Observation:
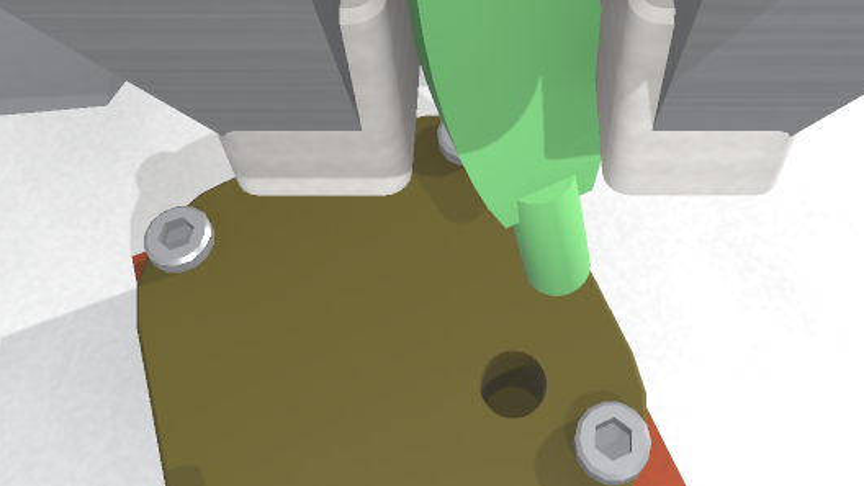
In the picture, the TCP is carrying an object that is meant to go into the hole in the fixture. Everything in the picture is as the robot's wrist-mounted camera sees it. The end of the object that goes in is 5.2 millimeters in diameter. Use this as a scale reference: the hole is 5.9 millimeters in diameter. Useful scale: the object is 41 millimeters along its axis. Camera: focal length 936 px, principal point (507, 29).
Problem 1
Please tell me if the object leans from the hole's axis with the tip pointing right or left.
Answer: right
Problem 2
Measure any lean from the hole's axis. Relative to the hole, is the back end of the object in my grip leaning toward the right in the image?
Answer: No
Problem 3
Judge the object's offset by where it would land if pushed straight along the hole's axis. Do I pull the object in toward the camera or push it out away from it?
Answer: Pull it in toward the camera, 4.4 mm.
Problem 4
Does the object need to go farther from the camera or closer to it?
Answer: Closer to the camera, by 4.4 mm.
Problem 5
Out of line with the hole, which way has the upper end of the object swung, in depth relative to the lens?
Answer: Away from the lens
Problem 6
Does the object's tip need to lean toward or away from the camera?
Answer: It needs to lean away from the camera.
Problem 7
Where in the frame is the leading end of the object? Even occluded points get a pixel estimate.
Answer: (557, 267)
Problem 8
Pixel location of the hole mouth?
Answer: (513, 383)
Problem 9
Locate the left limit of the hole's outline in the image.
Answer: (479, 381)
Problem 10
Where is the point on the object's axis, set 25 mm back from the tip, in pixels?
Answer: (512, 52)
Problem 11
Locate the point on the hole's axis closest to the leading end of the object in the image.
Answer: (514, 318)
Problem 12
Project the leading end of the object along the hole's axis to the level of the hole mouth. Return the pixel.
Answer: (551, 337)
